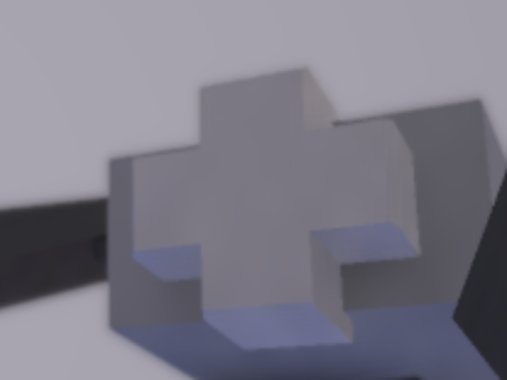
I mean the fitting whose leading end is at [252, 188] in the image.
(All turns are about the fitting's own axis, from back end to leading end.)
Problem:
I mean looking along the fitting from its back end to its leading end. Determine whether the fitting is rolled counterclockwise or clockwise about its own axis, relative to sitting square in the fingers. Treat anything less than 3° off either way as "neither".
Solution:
Counterclockwise
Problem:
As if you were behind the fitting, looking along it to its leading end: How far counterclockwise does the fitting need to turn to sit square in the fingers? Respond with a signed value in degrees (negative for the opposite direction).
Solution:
-8
